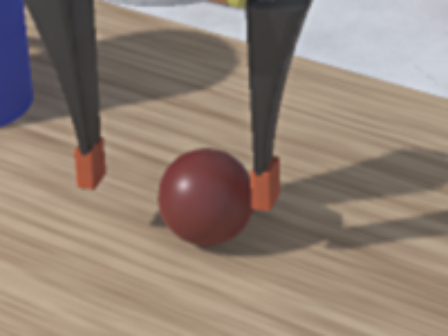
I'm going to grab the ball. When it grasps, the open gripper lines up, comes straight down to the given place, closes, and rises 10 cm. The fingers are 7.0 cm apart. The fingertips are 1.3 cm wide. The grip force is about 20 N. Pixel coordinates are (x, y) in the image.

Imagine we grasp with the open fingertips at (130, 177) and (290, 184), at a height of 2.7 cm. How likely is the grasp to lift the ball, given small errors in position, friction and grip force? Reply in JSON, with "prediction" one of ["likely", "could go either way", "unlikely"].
{"prediction": "could go either way"}
